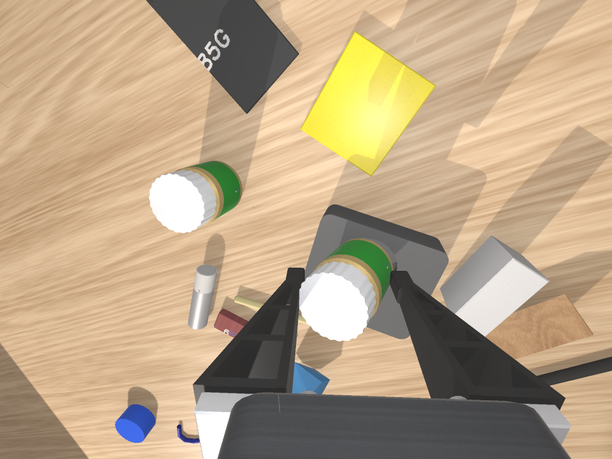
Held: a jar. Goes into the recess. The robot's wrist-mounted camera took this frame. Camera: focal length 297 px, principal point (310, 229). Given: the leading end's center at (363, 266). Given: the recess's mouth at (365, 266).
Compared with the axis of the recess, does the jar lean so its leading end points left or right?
right
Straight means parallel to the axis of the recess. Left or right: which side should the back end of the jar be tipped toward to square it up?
Right
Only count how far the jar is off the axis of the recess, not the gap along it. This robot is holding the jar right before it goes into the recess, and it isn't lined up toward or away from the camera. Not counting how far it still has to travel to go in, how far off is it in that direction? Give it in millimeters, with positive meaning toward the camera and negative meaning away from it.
+3 mm
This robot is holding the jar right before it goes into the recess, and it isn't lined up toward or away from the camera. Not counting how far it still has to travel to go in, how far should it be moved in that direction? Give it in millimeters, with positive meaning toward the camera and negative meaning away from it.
-3 mm
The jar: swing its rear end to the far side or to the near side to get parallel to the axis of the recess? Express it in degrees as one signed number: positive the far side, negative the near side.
+2
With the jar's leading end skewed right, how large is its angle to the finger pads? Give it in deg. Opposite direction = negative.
+25
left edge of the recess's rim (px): (334, 263)
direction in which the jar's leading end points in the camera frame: [0.44, -0.27, 0.86]
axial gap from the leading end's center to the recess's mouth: 6 mm
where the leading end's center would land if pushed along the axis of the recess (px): (363, 261)
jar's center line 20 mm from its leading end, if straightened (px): (361, 284)
